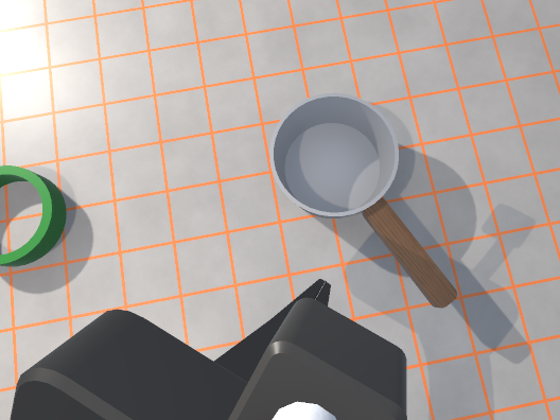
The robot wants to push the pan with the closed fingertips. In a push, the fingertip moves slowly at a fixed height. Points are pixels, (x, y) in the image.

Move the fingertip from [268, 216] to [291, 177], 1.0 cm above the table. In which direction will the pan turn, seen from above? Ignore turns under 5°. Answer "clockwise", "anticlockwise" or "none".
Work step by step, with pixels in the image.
In the image, it goes mostly up.
The center of mass is at [338, 170].
The push's line passes left of the center of mass.
Pushing up, left of the center of mass, turns it clockwise.
Answer: clockwise
